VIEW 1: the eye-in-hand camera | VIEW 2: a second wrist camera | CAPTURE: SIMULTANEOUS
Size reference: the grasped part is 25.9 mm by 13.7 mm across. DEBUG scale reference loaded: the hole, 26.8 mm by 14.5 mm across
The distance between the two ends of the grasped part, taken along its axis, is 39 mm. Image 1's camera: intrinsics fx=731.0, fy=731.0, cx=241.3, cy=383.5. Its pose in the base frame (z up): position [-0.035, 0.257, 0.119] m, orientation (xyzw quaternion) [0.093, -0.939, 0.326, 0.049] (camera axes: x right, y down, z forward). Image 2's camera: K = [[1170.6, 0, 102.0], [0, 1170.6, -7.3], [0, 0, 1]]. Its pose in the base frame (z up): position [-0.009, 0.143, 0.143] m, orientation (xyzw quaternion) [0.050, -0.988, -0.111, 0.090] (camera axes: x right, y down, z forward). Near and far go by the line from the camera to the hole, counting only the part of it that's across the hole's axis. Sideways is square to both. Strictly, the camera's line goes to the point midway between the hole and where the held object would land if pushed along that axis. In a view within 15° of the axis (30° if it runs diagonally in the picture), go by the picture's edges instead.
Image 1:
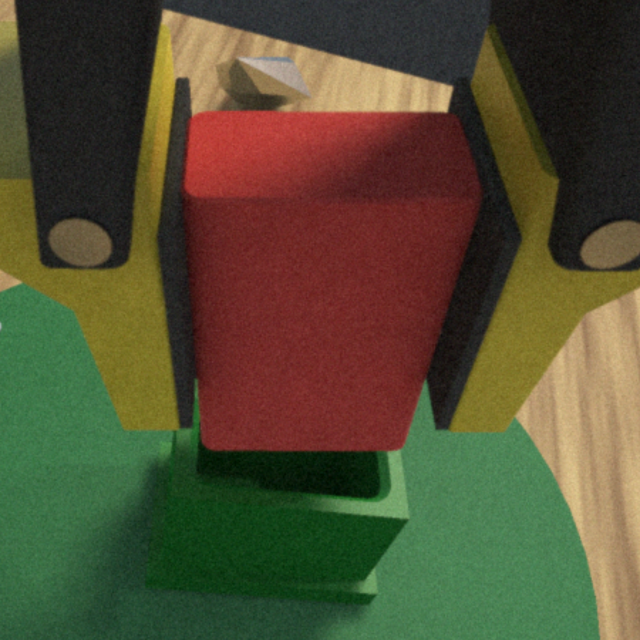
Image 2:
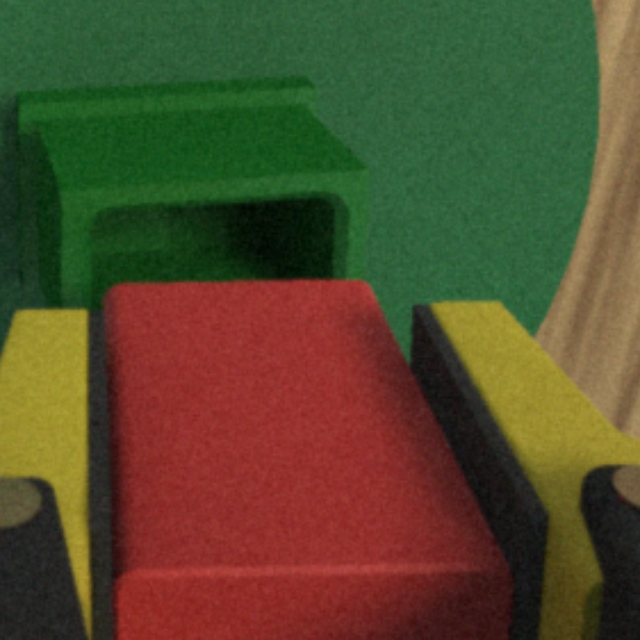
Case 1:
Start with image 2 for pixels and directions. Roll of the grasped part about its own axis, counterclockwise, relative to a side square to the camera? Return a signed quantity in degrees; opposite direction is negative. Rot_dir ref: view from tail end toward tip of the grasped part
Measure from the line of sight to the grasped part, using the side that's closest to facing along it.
-13

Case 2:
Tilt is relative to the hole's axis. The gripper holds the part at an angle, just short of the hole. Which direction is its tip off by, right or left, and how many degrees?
Right, 8 degrees

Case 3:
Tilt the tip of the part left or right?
Left

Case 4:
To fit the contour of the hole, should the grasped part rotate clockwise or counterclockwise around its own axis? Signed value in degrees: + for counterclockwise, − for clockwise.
-1

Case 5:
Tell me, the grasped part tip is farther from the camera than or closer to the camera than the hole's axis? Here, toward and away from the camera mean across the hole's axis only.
Farther

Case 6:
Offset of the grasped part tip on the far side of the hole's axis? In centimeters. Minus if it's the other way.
0.12
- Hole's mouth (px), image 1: (290,443)
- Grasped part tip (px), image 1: (301,408)
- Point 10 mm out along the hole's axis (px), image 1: (305,403)
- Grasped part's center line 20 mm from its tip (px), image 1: (312,301)
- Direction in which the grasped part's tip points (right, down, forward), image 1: [0.00, 0.61, 0.79]
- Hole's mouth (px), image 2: (216,272)
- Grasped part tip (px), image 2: (237,344)
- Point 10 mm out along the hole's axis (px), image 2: (243,319)
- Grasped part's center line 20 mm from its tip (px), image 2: (268,473)
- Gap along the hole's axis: 1.13 cm
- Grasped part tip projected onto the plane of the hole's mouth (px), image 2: (207,289)
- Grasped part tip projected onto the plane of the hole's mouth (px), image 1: (284,453)
